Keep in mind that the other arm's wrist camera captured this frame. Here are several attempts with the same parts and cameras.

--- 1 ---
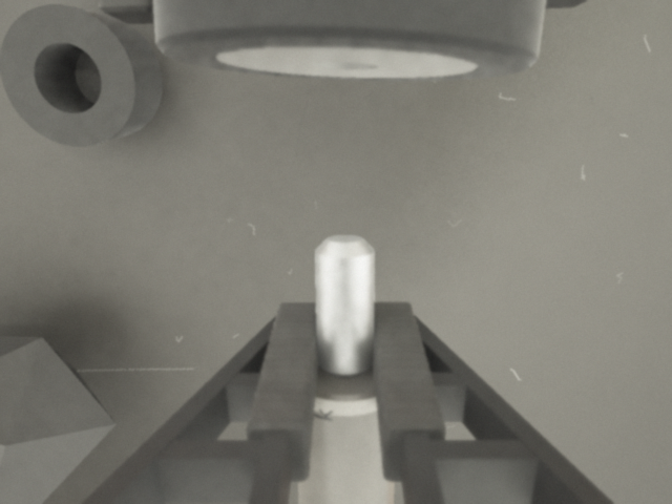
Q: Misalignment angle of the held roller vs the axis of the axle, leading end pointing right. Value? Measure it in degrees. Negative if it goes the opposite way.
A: -3

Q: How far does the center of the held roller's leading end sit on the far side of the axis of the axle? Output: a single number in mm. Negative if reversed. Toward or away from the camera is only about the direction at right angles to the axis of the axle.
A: 2.1
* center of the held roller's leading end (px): (346, 66)
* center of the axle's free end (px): (344, 238)

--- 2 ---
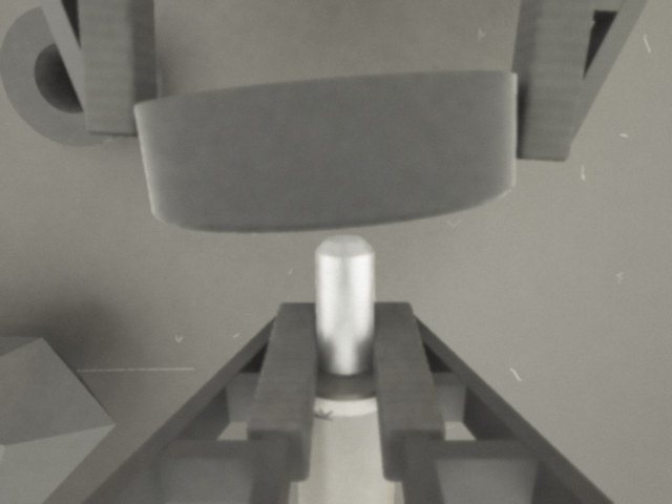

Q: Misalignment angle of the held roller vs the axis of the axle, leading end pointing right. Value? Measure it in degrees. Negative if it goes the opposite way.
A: 4

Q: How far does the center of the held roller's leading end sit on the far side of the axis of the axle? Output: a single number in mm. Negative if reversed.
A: 0.8
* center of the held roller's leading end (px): (333, 195)
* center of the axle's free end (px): (344, 238)
